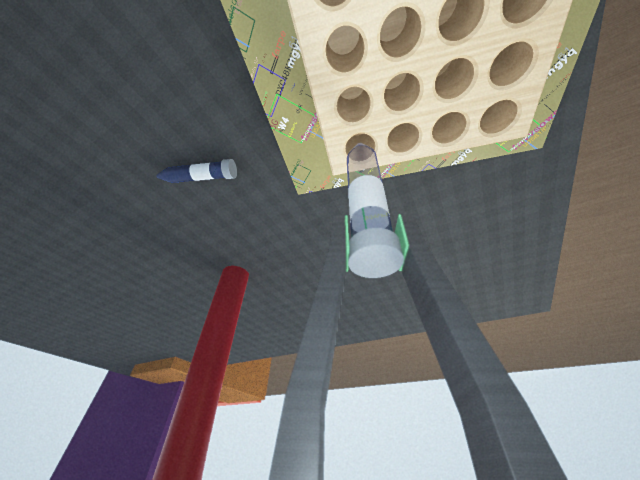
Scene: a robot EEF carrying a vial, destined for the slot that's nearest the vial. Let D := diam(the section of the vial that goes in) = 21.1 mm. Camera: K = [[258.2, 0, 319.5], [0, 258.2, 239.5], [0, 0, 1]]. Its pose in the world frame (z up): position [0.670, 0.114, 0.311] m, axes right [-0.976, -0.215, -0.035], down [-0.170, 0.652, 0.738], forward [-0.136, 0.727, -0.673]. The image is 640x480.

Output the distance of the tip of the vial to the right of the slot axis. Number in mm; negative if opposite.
0
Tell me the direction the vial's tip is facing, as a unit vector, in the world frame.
[0.00, 0.00, -1.00]
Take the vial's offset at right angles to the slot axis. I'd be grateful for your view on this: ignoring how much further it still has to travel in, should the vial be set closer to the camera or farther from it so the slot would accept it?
farther
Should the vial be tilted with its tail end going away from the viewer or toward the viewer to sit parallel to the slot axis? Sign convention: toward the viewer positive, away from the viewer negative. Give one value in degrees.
0
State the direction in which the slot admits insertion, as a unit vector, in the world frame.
[0.00, 0.00, -1.00]
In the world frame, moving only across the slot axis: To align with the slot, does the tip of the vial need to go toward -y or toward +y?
+y
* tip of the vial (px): (359, 146)
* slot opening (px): (360, 149)
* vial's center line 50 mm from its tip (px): (365, 186)
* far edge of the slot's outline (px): (362, 162)
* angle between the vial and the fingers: 0°
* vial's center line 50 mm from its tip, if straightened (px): (365, 185)
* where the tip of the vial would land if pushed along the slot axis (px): (358, 137)
